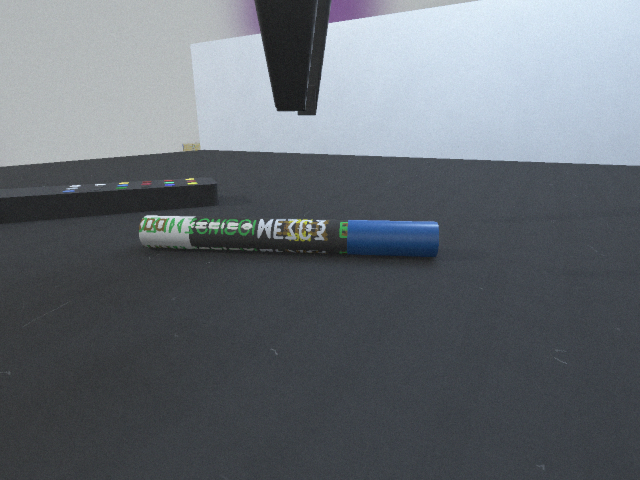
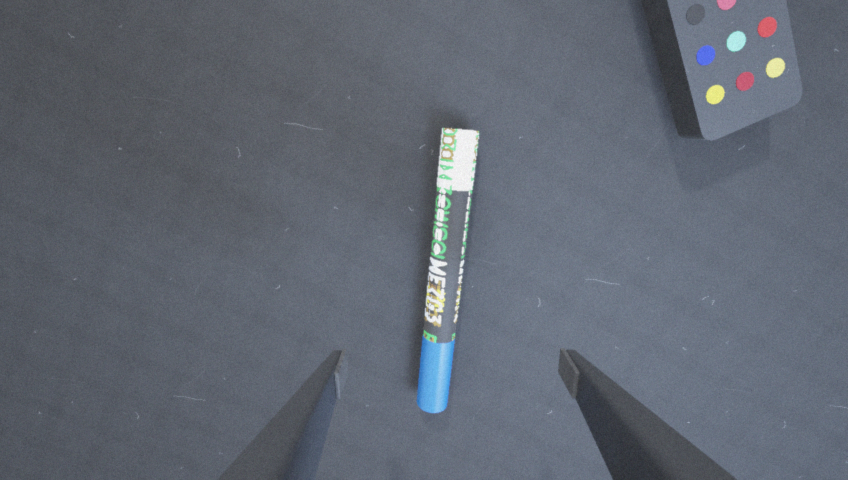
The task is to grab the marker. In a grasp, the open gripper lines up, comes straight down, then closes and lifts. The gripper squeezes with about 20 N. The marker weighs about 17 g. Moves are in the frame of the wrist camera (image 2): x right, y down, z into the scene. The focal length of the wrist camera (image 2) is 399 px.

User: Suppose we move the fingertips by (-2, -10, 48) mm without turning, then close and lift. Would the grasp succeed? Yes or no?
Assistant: No
